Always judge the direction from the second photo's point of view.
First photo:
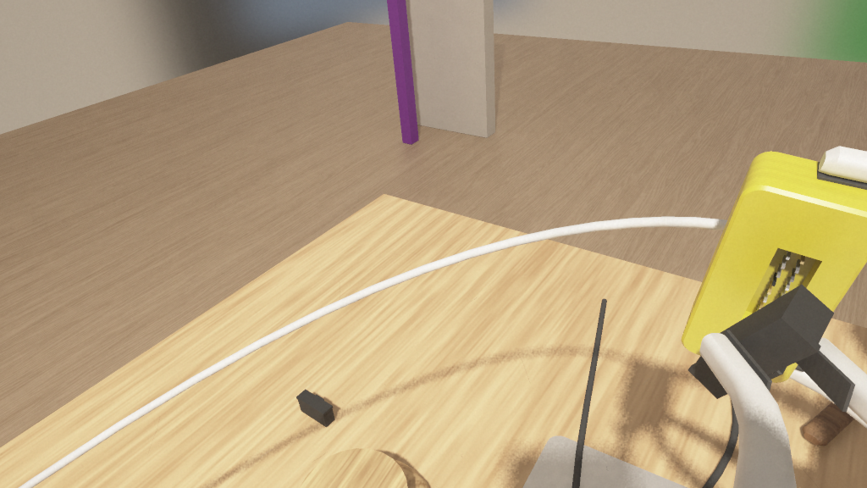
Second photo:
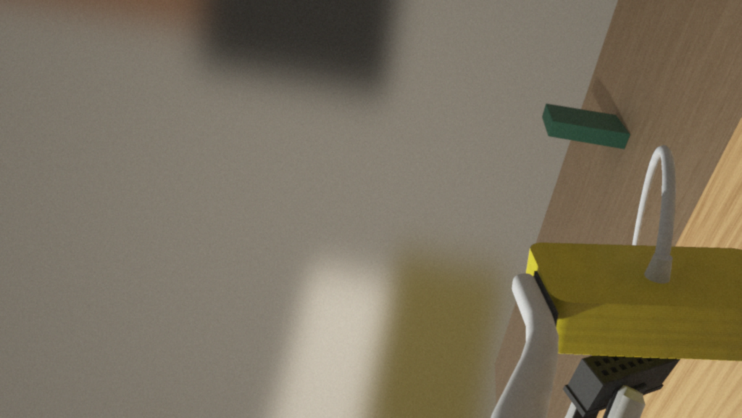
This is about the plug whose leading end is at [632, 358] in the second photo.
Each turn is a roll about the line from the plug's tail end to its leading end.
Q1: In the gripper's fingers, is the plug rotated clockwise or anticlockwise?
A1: anticlockwise
